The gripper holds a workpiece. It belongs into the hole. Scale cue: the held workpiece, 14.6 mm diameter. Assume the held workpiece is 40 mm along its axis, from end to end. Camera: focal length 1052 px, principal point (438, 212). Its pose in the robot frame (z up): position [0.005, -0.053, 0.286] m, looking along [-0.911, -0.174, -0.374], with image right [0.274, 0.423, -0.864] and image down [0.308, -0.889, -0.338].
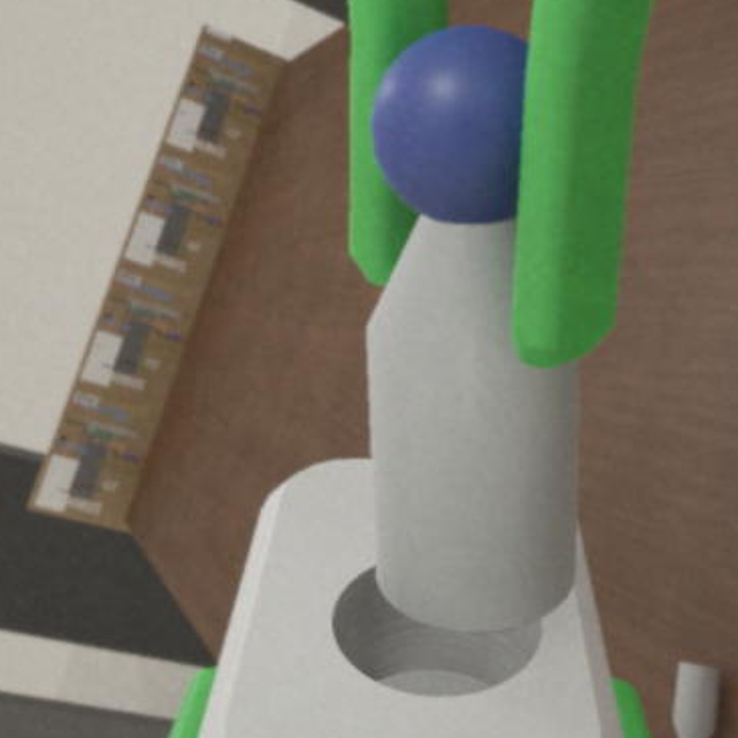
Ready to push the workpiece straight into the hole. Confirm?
No. Tilt the workpiece's back end 3 degrees right and 3 degrees toward the camera, pivoting on its leading end. Shift the workpiece 3 mm left and 4 mm toward the camera. Then slide it straight in.
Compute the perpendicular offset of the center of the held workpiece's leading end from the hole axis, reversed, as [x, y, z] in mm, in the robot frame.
[2.7, -1.5, 3.3]
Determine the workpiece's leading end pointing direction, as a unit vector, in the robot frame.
[0.06, -0.90, -0.44]
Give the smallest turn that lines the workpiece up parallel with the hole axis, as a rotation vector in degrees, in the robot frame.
[-2, 1, -3]
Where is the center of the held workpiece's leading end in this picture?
(475, 573)
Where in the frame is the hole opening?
(437, 618)
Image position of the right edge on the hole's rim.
(542, 624)
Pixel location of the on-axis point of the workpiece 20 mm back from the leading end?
(473, 318)
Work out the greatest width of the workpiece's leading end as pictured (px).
185
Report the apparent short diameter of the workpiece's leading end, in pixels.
110
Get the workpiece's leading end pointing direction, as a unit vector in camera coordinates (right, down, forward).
[0.02, 0.96, 0.26]
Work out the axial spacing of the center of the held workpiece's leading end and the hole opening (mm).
1
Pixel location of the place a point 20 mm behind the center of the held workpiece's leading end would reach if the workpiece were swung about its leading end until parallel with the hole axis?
(488, 324)
